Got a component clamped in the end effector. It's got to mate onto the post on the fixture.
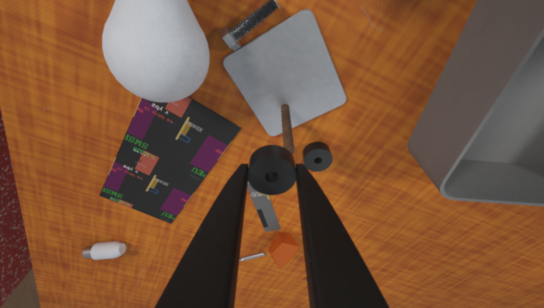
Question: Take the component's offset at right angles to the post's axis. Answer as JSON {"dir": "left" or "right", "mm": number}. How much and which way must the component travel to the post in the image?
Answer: {"dir": "right", "mm": 10}
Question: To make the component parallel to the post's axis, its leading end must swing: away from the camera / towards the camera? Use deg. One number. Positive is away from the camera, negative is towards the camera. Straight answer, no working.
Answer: -2
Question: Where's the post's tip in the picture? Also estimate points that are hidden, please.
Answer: (289, 150)
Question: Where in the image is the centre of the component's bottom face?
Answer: (271, 163)
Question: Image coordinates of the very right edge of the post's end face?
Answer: (294, 150)
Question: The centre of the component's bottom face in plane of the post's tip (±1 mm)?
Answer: No
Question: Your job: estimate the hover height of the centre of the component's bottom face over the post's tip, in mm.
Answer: 14 mm
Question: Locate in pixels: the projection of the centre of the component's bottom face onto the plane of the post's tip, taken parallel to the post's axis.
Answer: (271, 148)
